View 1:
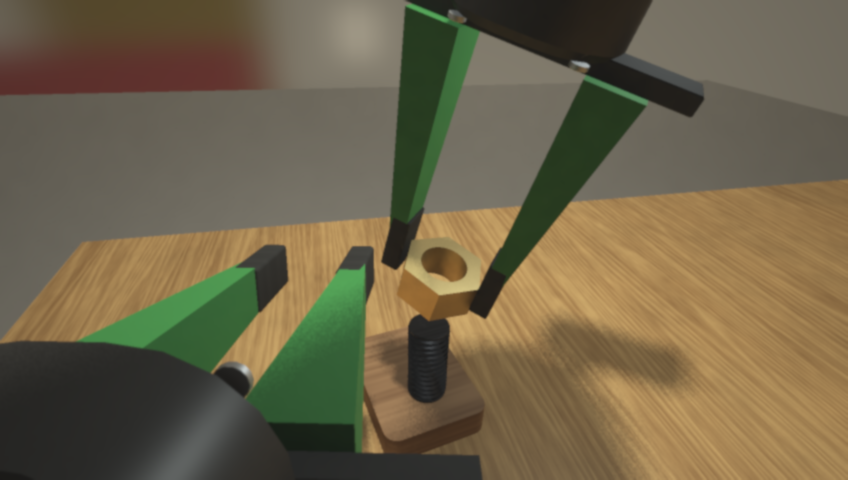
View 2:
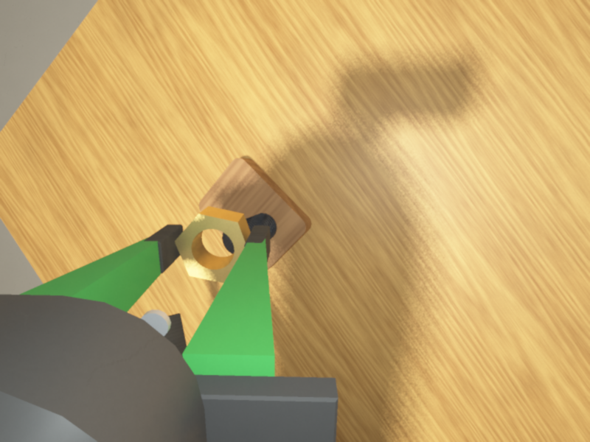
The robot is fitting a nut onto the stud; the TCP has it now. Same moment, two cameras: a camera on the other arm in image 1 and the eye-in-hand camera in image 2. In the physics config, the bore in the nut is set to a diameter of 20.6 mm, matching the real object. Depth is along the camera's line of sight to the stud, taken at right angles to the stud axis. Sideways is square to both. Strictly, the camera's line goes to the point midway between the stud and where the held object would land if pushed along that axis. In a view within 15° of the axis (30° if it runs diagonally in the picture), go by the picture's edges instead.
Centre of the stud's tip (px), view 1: (429, 324)
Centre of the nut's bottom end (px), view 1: (434, 289)
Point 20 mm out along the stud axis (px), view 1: (430, 289)
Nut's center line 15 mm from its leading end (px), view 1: (443, 267)
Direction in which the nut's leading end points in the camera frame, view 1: [-0.24, 0.73, 0.65]
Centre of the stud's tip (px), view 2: (236, 239)
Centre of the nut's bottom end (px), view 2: (221, 238)
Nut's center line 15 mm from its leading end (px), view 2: (213, 248)
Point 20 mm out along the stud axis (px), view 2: (218, 247)
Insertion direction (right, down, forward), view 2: [0.29, -0.16, 0.94]
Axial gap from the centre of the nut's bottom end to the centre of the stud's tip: 17.1 mm
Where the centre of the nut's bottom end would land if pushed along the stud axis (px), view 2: (236, 232)
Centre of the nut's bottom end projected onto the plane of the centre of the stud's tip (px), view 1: (432, 319)
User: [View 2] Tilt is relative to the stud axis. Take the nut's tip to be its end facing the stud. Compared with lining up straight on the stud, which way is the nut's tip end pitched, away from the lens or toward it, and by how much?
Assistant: Away from the lens, 12°
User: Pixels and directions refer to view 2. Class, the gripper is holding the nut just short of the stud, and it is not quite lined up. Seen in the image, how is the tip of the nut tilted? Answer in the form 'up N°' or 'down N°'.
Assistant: up 12°
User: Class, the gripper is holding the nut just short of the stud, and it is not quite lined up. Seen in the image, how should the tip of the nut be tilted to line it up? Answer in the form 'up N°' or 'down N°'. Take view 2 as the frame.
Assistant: down 12°
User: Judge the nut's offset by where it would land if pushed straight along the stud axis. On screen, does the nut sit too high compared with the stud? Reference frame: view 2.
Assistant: Yes
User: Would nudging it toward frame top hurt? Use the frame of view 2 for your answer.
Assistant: Yes
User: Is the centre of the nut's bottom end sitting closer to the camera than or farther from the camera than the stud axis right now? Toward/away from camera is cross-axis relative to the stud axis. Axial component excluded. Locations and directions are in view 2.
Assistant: Closer
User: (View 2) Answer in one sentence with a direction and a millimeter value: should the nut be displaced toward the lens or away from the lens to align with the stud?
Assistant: It should be displaced 1.9 mm away from the lens.
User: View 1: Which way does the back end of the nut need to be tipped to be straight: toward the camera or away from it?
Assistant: The back end needs to be tipped away from the camera.
